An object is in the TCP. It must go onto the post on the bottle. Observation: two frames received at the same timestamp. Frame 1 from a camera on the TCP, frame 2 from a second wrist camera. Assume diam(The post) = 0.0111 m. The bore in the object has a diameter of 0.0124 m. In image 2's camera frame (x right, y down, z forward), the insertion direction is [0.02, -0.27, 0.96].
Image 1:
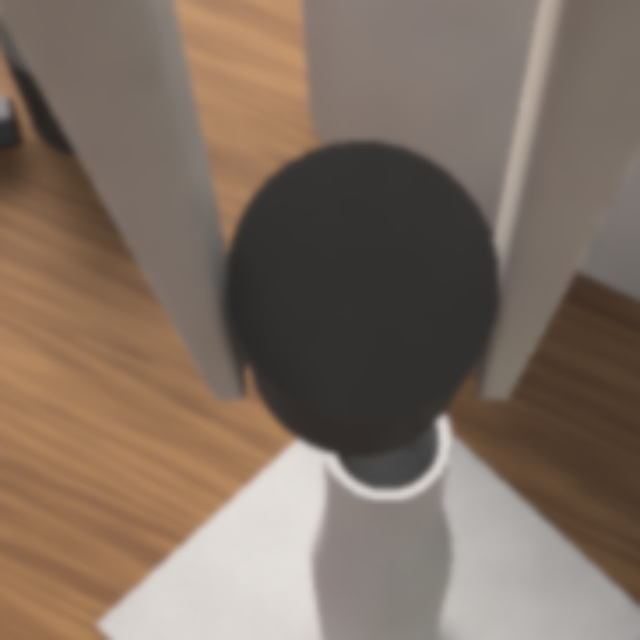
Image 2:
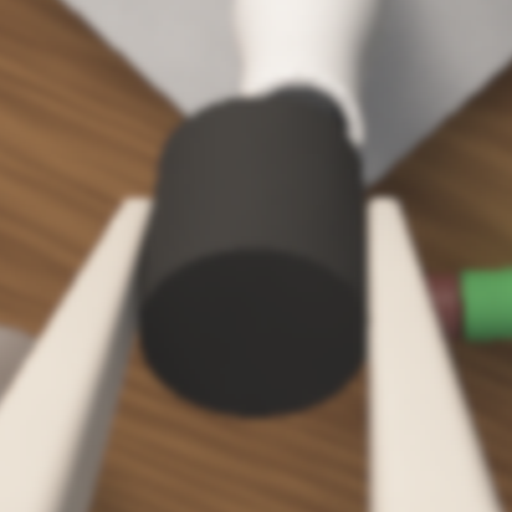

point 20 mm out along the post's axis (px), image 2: (288, 235)

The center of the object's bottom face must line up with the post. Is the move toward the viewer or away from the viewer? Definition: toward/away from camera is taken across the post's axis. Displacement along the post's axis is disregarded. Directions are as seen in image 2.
away

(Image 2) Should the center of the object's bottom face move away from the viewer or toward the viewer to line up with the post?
away
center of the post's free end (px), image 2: (298, 133)
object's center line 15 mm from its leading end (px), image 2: (255, 312)
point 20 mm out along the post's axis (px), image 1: (392, 318)
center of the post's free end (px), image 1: (386, 440)
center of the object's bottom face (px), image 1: (356, 347)

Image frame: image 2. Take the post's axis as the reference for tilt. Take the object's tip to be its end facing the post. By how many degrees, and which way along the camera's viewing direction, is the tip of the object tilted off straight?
16° toward the camera

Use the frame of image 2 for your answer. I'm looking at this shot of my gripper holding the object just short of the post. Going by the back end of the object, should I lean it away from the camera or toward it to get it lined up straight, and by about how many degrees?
Toward the camera, 16°
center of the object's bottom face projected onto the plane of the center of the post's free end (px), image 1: (357, 422)

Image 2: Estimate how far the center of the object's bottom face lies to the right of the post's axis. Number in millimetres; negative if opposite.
-2.6

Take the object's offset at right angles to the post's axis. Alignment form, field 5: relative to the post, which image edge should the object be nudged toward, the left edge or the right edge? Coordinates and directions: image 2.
Right edge
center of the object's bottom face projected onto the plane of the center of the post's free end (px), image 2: (269, 115)

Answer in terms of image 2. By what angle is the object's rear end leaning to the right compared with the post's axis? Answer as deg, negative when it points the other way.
4
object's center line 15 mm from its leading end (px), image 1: (362, 293)
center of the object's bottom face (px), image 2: (260, 175)
